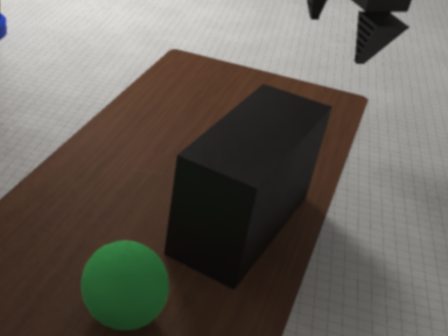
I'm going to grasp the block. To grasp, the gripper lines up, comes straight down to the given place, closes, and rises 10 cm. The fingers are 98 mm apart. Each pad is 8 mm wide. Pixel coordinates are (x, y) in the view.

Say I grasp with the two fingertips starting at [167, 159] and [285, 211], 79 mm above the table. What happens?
It swings in the fingers, since they grip too far from its center of mass.
